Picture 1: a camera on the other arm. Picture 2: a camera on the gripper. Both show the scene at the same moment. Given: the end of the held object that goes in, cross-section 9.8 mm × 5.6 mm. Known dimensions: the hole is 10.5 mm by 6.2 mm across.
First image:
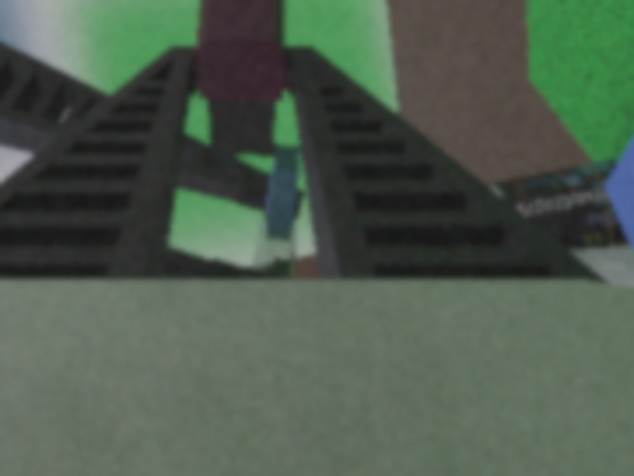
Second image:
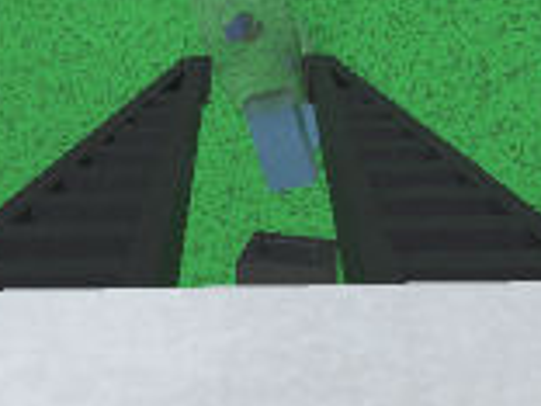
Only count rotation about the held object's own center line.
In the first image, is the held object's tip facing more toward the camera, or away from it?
Toward
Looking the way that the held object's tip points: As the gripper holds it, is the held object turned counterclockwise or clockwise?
Clockwise
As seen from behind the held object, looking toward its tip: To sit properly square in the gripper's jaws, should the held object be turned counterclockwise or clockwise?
Counterclockwise
